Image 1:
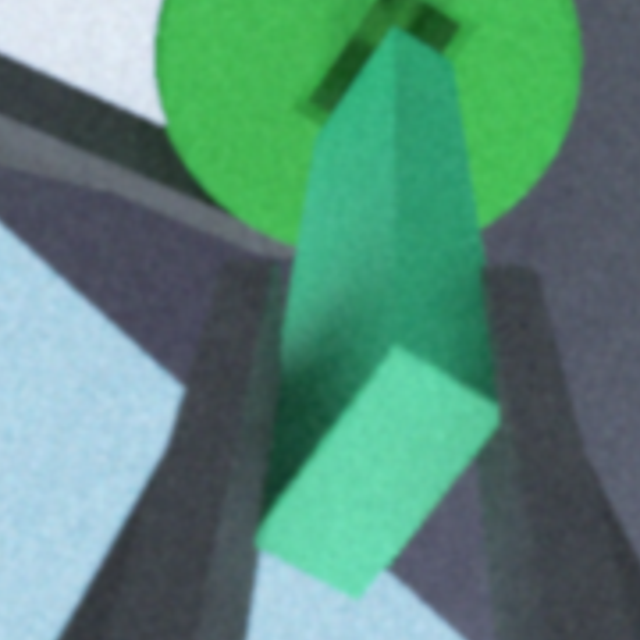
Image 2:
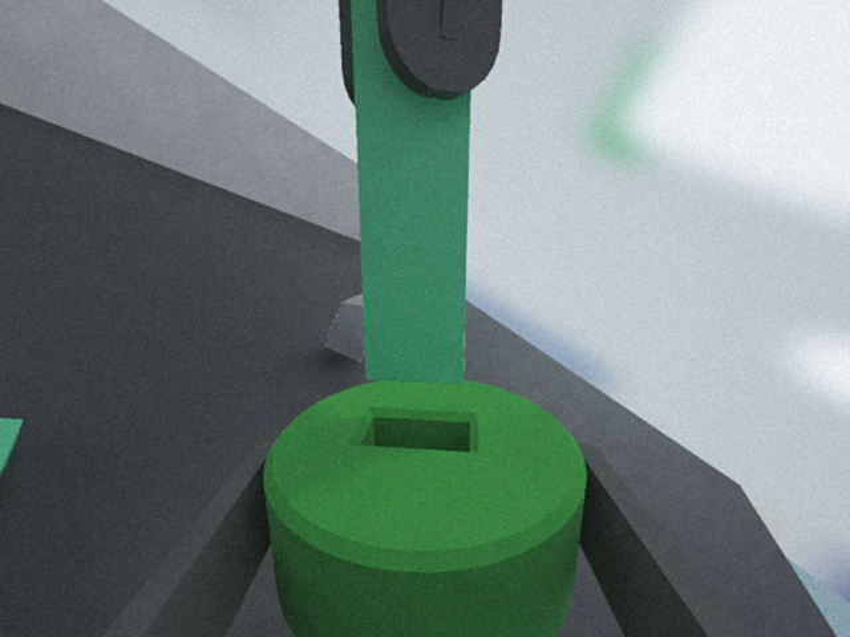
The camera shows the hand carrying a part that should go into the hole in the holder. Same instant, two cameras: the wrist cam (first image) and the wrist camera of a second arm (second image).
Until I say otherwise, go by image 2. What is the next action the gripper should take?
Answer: It's lined up and straight, so guide it straight in.

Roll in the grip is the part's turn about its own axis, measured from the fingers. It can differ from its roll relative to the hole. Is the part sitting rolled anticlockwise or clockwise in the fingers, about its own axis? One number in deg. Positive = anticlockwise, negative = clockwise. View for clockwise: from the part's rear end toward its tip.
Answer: -32
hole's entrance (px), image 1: [384, 67]
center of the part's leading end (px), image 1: [383, 100]
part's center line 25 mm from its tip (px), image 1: [382, 172]
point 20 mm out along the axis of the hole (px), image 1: [383, 112]
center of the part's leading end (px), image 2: [417, 373]
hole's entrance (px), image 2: [417, 427]
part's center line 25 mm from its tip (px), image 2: [416, 274]
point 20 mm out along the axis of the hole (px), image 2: [416, 354]
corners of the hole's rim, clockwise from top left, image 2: [373, 410], [470, 415], [470, 447], [358, 440]
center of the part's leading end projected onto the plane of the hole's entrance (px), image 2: [417, 427]
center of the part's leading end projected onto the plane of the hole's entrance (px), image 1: [384, 67]
